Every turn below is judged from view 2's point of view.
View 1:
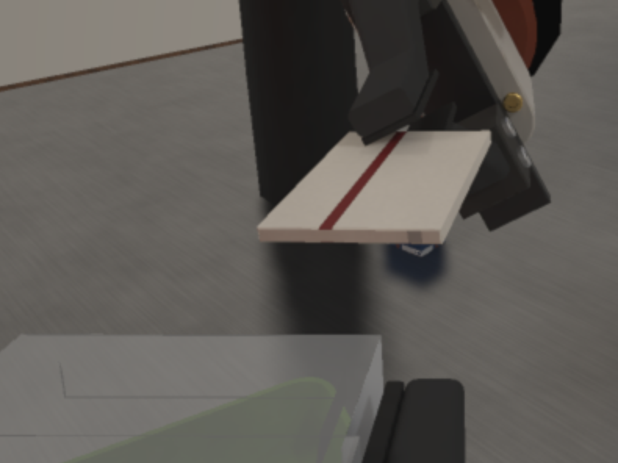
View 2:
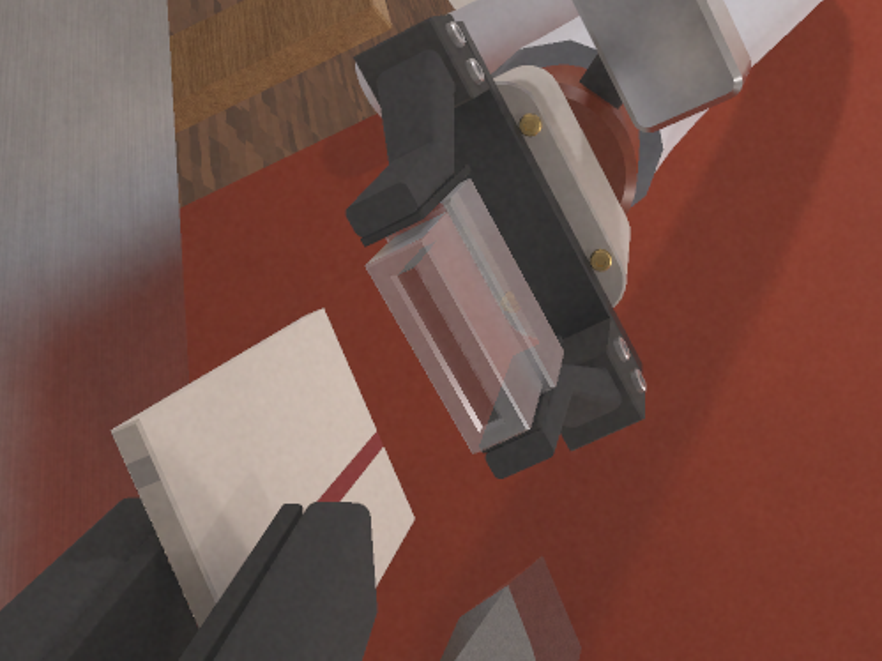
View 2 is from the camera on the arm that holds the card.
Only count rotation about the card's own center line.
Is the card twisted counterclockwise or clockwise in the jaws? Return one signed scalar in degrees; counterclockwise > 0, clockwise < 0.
23
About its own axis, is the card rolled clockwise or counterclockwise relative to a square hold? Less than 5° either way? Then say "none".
counterclockwise
